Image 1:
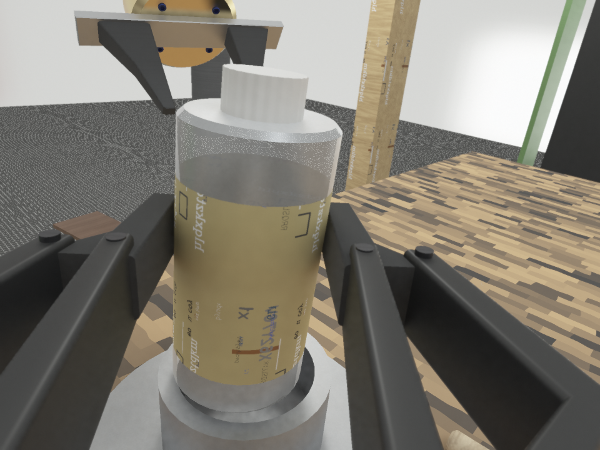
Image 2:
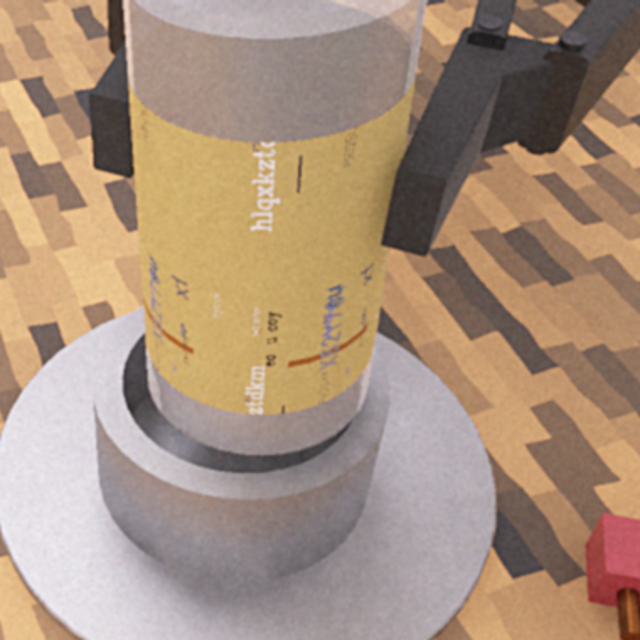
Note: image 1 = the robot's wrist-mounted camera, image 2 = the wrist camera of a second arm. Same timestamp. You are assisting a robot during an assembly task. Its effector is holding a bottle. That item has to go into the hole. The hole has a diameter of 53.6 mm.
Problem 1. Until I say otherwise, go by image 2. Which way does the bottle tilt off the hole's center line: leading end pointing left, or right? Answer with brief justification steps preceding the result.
Leading end at (256, 378)
50 mm back along its center line: (263, 195)
If it were straight, that would be at (275, 199)
The difference has a component of 11.8 px left
At about 5.3 px/mm, that's 11.8 / 5.3 = 2.2 mm
Its top leans asin(2.2 / 50) = 3° that way, so its leading end points right
=> right
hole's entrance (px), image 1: (247, 365)
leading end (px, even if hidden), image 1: (237, 365)
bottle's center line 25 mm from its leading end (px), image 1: (242, 312)
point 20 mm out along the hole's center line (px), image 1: (249, 324)
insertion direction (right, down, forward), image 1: [-0.09, 0.91, 0.41]
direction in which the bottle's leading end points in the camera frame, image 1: [-0.14, 0.90, 0.41]
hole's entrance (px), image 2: (239, 380)
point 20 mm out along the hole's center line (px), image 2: (244, 316)
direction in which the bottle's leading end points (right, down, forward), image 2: [0.09, 0.68, 0.73]
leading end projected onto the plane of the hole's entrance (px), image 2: (256, 382)
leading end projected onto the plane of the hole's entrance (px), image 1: (237, 367)

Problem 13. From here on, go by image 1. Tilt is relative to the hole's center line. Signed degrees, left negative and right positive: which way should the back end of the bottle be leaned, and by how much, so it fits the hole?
-3°

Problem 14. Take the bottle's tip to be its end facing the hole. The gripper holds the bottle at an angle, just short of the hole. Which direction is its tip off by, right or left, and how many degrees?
Left, 3 degrees

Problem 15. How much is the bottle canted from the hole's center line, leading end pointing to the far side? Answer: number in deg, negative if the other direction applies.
0

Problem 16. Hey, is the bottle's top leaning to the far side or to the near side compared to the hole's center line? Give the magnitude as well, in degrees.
0°
